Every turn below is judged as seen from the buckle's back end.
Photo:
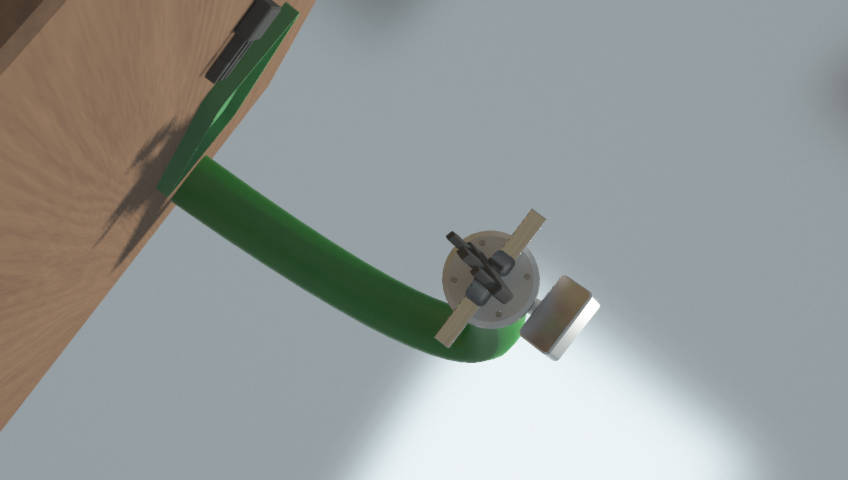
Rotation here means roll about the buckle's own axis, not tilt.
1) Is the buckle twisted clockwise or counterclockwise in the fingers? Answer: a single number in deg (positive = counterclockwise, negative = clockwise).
+16
